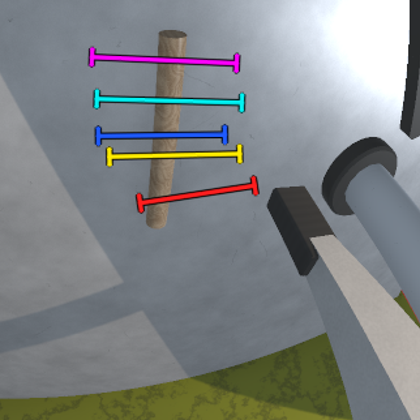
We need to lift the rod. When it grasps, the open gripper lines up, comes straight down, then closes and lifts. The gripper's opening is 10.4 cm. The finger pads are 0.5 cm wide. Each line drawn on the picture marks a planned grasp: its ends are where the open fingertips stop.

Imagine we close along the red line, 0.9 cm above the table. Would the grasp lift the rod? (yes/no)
yes
